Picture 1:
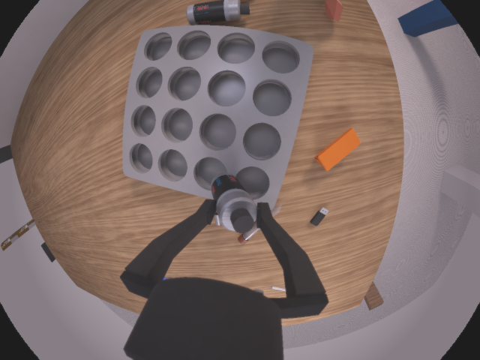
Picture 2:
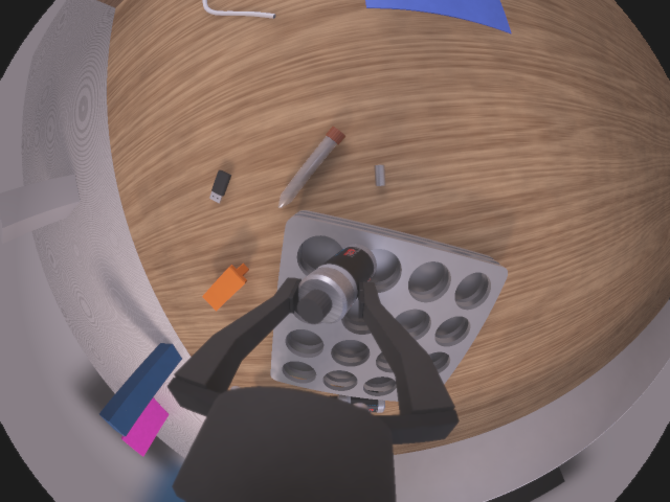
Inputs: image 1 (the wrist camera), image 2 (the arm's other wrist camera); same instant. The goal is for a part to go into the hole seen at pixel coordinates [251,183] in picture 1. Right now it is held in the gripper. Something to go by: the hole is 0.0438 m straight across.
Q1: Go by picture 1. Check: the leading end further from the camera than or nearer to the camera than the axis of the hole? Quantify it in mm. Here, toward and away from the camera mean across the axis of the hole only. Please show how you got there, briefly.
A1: Picture 1: leading end at (224, 185), hole at (251, 183)
Picture 2: leading end at (358, 262), hole at (320, 259)
Let g be the gap along the axis, d the offset away from picture 1's camera, and s the offset to the right in picture 1
s ≈ -31.8 mm
In picture 1 it looks 3.0 mm out along the axis: 0.36 g + 0.91 d + 0.2 s = 3.0
In picture 2 it looks -8.1 mm out along the axis: 0.39 g - 0.91 d + 0.11 s = -8.1
Solving: g = 6.3 mm, d = 7.8 mm
Answer: 7.8 mm further
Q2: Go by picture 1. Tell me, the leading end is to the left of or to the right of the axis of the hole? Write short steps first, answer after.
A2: Leading end at (224, 185), hole at (251, 183)
Gap along the axis ≈ 6.3 mm
Pushed straight in, it lands at (225, 183)
Its miss has a component of 25.9 px to the left
Scale that way ≈ 0.82 px/mm
Offset = 25.9 / 0.82 = 31.6 mm
Answer: left
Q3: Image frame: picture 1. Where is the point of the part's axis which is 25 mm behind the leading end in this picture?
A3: (228, 194)
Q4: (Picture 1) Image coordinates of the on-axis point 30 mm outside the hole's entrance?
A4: (251, 194)
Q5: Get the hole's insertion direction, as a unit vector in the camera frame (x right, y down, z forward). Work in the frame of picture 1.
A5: [0.08, -0.34, 0.94]
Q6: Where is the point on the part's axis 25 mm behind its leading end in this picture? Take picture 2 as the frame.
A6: (347, 273)
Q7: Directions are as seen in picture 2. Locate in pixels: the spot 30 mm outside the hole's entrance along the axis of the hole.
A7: (315, 273)
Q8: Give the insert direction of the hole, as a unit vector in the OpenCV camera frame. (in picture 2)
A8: [0.08, -0.33, 0.94]
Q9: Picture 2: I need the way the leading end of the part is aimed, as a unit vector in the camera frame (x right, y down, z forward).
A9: [0.41, -0.29, 0.86]
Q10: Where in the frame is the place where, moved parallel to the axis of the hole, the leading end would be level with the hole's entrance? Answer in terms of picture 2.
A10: (357, 259)
